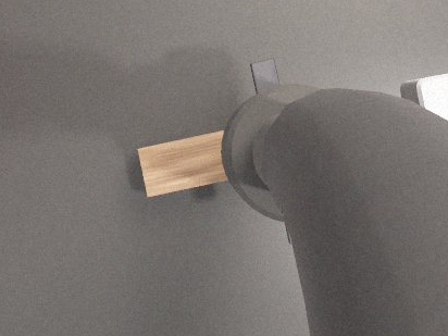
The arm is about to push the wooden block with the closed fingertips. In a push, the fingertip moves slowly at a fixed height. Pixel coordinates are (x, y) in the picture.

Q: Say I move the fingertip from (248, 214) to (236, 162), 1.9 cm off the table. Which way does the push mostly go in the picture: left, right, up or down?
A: up

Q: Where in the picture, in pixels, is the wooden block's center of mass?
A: (192, 161)

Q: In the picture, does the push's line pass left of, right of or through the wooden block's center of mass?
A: Right of it

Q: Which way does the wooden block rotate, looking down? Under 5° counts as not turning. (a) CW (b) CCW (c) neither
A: b
